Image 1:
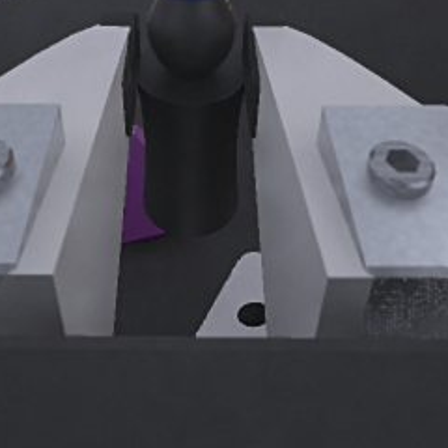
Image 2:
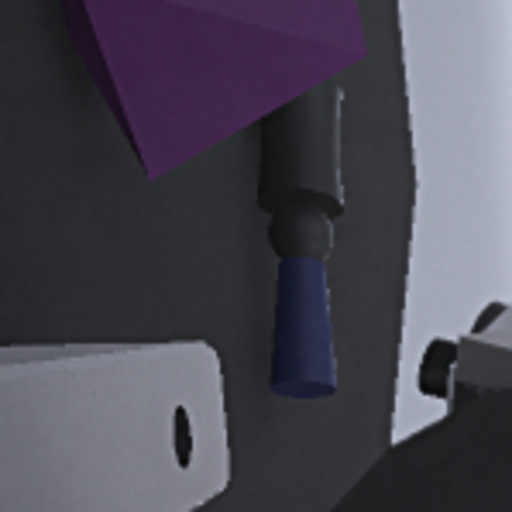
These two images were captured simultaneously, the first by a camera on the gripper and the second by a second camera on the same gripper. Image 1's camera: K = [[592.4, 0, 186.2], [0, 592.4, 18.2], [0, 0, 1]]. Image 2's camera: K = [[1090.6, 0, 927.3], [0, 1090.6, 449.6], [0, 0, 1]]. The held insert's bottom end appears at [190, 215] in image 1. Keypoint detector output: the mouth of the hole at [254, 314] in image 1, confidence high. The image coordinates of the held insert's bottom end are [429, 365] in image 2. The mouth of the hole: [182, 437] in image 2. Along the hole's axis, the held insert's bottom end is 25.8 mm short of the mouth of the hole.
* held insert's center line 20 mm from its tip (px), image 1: [190, 140]
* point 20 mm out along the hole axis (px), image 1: [242, 228]
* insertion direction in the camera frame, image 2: [-0.93, 0.05, -0.35]
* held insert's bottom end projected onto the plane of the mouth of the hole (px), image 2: [158, 372]
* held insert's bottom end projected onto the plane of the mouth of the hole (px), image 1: [208, 328]
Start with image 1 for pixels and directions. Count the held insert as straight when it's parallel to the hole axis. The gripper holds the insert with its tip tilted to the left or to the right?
The tip is tilted to the left.
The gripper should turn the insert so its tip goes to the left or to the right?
So the tip goes to the right.
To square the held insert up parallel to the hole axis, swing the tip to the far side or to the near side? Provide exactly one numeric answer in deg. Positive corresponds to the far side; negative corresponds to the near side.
-21
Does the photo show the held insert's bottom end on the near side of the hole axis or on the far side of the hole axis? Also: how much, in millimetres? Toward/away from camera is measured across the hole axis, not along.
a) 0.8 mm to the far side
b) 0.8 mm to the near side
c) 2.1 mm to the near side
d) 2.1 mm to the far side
c
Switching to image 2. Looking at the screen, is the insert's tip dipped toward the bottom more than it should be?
No
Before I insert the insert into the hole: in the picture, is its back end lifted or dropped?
Dropped
